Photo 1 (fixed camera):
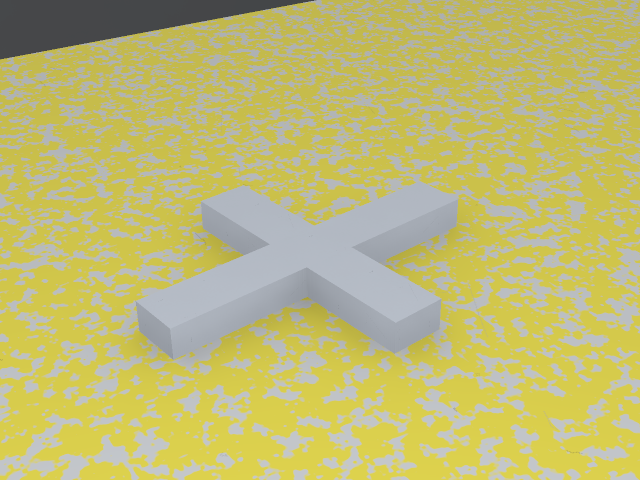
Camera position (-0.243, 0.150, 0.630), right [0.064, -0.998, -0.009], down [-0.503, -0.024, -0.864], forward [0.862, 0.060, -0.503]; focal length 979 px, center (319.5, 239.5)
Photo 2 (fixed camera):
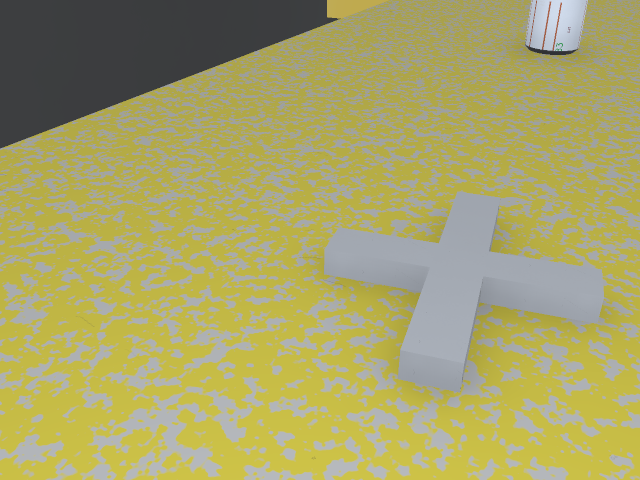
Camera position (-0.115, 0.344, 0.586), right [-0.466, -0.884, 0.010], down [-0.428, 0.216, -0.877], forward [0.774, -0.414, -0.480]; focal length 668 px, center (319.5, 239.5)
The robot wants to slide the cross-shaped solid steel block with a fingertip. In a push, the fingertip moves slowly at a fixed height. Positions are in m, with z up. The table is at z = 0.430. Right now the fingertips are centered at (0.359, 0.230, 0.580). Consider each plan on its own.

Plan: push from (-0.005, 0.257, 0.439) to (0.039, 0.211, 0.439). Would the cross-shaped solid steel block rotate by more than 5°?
No.

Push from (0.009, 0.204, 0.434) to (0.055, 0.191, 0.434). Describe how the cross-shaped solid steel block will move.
It slides, and turns clockwise by about 20° (seen from above).

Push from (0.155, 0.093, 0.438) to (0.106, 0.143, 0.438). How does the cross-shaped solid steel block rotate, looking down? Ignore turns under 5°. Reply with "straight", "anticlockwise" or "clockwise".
straight

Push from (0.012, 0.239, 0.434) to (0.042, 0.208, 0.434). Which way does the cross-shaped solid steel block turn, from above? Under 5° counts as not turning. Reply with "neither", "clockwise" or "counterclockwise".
neither

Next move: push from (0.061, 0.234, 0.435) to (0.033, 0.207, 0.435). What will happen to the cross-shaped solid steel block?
It slides, and turns counterclockwise by about 20° (seen from above).

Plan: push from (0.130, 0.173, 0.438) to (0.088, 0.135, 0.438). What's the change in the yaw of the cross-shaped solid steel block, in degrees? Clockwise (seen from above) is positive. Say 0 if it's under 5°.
32

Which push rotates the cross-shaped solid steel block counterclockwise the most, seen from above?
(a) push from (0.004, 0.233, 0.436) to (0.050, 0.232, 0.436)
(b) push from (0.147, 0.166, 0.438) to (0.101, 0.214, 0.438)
(b)

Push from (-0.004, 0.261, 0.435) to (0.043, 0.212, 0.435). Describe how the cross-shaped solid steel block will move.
It slides along with almost no turn.

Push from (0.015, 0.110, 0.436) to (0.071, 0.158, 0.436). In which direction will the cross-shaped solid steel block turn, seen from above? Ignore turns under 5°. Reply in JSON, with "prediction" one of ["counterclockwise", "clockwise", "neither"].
{"prediction": "counterclockwise"}

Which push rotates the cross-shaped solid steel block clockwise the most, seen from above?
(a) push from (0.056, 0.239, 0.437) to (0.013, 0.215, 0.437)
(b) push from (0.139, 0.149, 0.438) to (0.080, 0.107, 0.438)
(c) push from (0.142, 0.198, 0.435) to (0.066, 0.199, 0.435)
(b)
